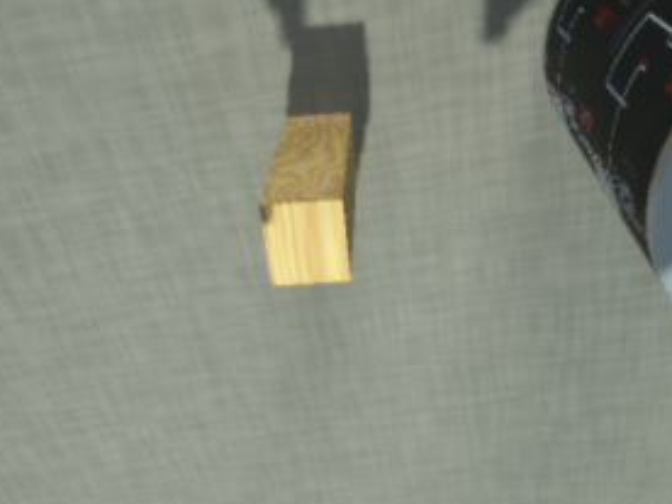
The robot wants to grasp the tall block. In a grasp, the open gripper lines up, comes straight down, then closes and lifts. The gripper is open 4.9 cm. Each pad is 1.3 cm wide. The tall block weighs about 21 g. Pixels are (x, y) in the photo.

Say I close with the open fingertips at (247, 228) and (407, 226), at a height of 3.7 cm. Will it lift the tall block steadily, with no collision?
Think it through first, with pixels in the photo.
Way in: clear.
The fingers overlap it by 3.5 cm from their tips.
Width at the pads: 2.1 cm
Once gripped, the pads press on it head-on.
Weight: about 21 g
Center of mass: (315, 191), 1.0 cm horizontally from the middle of where it's gripped
The pads can hold that.
Answer: Yes
